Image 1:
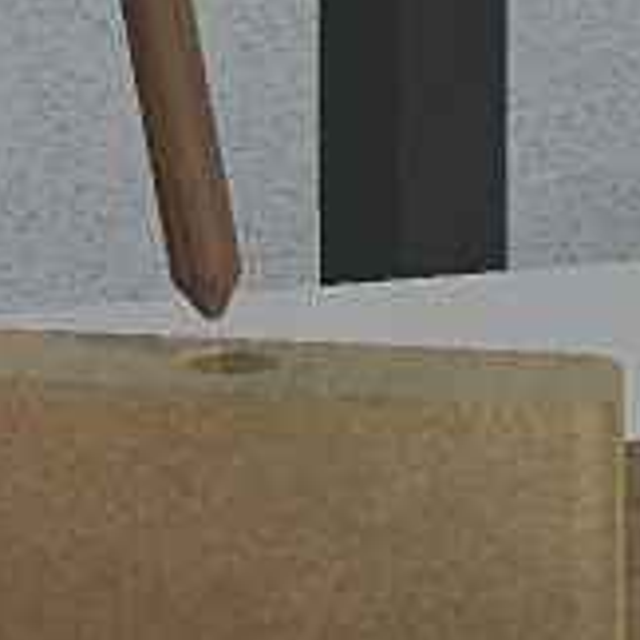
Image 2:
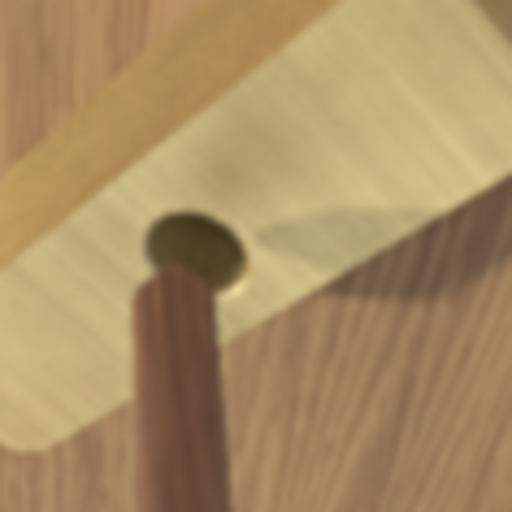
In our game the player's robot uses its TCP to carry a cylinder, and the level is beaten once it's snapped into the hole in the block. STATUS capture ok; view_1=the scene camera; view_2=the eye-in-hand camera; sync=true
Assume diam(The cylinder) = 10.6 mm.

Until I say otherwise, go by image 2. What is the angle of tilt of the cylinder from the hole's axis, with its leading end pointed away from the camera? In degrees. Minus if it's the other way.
6
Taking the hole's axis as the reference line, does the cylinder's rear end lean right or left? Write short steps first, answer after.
Leading end at (171, 270)
30 mm back along its center line: (181, 448)
If it were straight, that would be at (99, 442)
The difference has a component of 77.3 px right
At about 8.9 px/mm, that's 77.3 / 8.9 = 8.7 mm
Its rear end leans asin(8.7 / 30) = 17° that way, so its leading end points left
So: Right
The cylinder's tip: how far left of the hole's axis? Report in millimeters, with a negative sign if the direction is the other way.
2.2
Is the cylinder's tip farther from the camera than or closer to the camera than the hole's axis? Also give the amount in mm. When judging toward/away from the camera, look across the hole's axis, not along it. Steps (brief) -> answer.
Image 2: leading end at (171, 270), hole at (196, 257)
Image 1: leading end at (215, 319), hole at (229, 361)
Let g be the gap along the axis, d the offset away from image 2's camera, and s the offset to the right in image 2
s ≈ -2.2 mm
In image 2 it looks 2.8 mm out along the axis: 0.68 g + 0.73 d + 0.01 s = 2.8
In image 1 it looks 6.0 mm out along the axis: 0.97 g + 0.07 d + 0.25 s = 6.0
Solving: g = 6.9 mm, d = -2.6 mm
So: 2.6 mm closer
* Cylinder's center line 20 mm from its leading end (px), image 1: (190, 184)
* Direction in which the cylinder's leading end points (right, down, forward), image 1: [0.18, 0.97, -0.14]
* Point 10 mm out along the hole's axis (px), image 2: (175, 307)
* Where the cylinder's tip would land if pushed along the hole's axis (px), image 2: (186, 235)
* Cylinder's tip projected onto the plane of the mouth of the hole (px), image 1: (215, 366)
